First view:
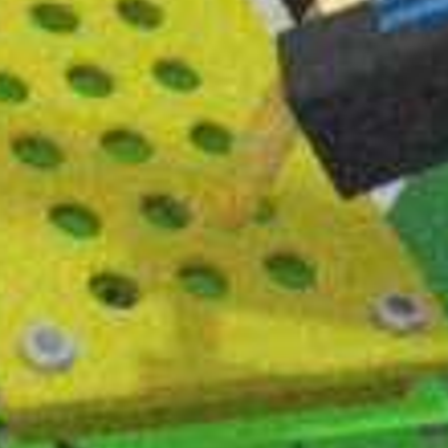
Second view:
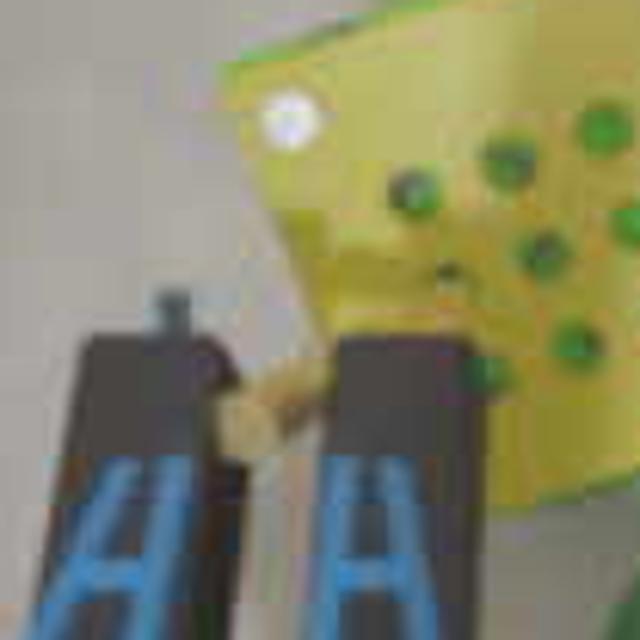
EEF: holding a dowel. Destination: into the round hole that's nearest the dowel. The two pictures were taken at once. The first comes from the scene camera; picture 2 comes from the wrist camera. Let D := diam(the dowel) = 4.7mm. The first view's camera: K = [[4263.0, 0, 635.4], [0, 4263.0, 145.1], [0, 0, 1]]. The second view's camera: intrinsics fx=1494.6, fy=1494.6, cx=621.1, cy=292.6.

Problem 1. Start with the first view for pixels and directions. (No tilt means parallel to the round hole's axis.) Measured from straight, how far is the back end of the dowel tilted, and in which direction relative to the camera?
15°, toward the camera
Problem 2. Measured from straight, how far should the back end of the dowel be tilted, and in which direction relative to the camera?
15°, away from the camera
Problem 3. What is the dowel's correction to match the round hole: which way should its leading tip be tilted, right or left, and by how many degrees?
Right, 5 degrees
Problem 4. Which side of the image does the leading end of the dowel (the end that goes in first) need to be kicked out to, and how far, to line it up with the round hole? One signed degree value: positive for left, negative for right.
-5°
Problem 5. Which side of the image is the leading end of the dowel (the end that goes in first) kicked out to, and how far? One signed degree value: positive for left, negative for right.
5°
